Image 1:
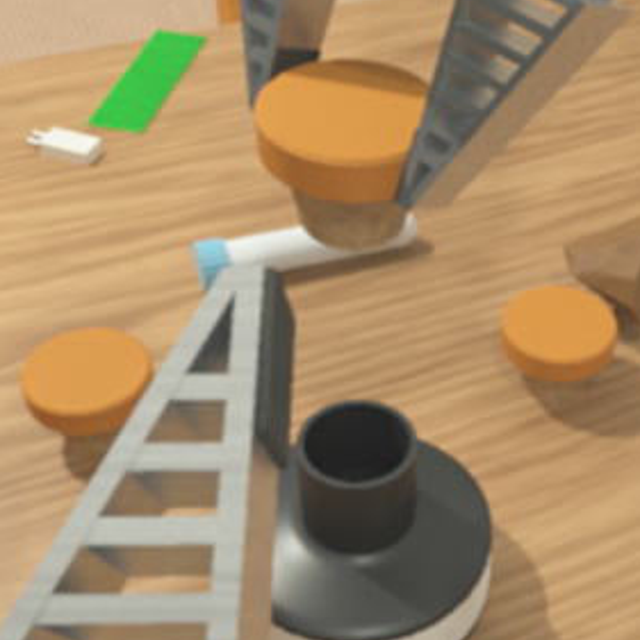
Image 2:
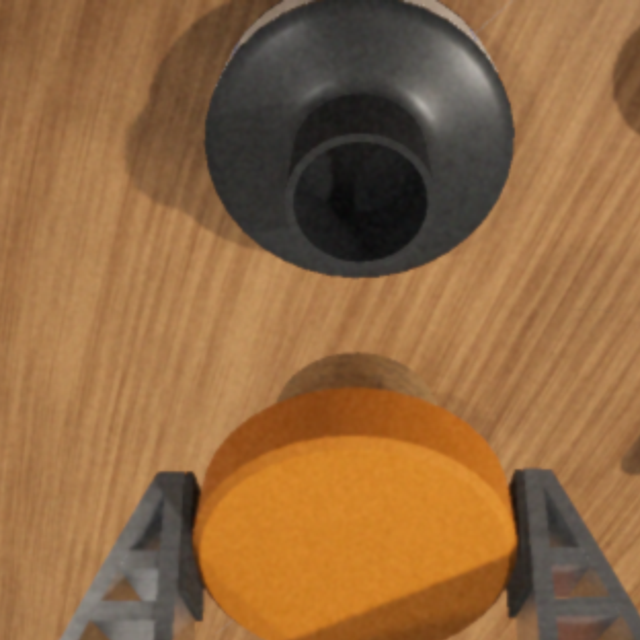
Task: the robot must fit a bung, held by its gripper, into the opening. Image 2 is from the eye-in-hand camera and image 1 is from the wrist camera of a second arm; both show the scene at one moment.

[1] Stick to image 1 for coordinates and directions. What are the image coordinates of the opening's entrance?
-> [357, 442]

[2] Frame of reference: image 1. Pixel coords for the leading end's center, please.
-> [352, 217]

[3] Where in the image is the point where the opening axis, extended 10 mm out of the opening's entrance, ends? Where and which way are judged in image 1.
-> [356, 415]

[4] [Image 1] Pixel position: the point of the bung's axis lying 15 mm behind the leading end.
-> [352, 159]

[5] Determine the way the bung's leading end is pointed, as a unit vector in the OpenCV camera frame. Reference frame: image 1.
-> [-0.10, 0.71, 0.70]

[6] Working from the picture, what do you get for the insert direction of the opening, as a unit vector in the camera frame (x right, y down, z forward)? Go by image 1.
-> [-0.08, 0.71, 0.70]

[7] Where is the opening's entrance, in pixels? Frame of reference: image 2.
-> [360, 203]

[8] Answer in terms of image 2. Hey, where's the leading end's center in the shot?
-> [356, 419]

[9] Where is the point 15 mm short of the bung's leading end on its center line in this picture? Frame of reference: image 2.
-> [355, 493]

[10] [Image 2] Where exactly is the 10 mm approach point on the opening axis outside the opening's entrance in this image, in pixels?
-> [360, 224]

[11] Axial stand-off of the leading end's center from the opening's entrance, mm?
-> 74 mm

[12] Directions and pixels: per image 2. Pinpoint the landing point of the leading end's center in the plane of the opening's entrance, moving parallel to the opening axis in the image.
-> [355, 202]

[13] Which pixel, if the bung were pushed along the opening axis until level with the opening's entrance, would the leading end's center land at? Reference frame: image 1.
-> [359, 444]

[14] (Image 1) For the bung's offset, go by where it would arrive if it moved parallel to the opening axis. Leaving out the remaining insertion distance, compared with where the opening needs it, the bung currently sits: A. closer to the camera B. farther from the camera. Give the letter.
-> A

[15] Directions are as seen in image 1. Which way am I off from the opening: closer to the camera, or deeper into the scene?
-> Closer to the camera.
